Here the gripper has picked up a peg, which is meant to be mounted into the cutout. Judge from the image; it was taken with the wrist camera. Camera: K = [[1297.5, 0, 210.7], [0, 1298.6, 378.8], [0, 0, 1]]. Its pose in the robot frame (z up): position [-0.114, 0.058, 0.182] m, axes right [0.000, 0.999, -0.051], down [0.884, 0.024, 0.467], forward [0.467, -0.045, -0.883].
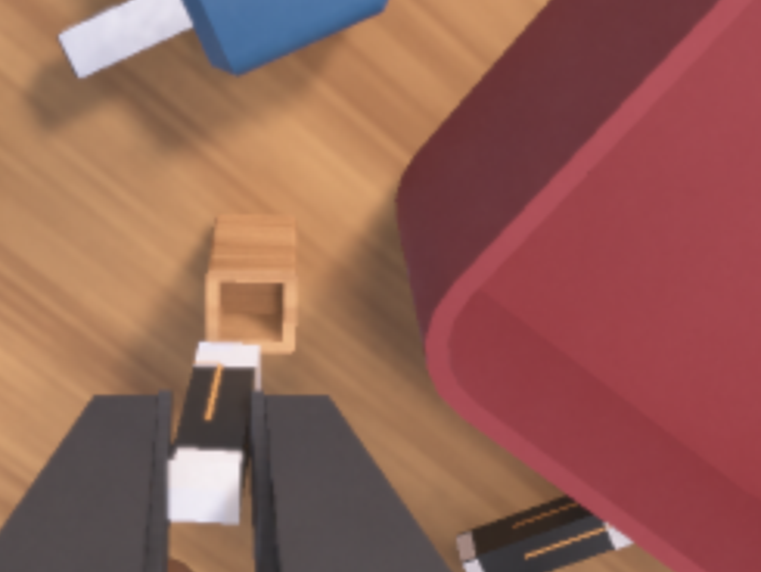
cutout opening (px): [251, 311]
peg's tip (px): [229, 370]
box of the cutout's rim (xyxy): [219, 281, 284, 341]
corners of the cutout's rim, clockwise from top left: [219, 281], [284, 283], [282, 341], [219, 339]
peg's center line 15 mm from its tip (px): [217, 426]
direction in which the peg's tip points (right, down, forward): [0.11, -0.45, 0.88]

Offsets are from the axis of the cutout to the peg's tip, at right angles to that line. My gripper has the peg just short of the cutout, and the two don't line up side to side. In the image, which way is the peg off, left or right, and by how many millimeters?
Left, 2 mm

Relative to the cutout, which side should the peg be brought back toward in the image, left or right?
Right

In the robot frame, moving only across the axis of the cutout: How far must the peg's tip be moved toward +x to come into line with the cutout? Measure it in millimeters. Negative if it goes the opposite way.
-3

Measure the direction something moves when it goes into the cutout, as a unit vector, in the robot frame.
[0.00, 0.00, -1.00]

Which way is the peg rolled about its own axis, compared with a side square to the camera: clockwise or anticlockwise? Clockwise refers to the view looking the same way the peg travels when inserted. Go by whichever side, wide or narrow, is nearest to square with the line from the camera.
anticlockwise

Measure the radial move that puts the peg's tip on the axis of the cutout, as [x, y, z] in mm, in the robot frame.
[-2.7, 2.5, 0.0]

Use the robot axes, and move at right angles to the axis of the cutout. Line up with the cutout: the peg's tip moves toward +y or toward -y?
+y

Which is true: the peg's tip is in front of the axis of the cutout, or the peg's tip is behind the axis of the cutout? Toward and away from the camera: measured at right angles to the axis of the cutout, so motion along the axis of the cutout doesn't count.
behind
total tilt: 3 deg
